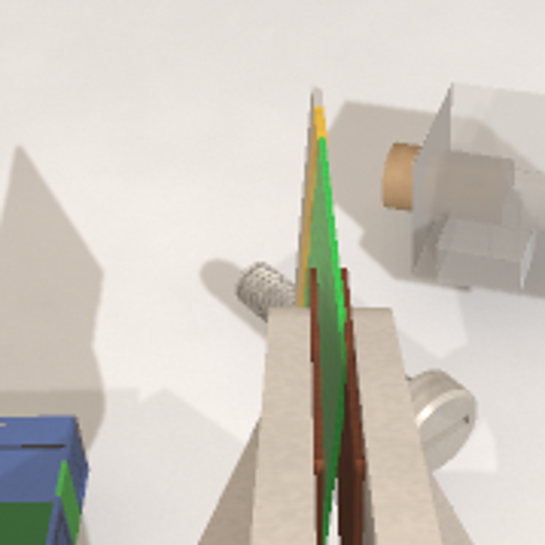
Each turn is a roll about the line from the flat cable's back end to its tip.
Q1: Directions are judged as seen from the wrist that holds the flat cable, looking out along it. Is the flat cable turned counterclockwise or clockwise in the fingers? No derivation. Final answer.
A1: Clockwise
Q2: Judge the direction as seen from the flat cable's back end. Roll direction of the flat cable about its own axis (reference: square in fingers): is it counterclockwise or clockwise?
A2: Clockwise
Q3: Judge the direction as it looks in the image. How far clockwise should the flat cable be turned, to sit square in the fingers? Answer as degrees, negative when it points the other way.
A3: -4
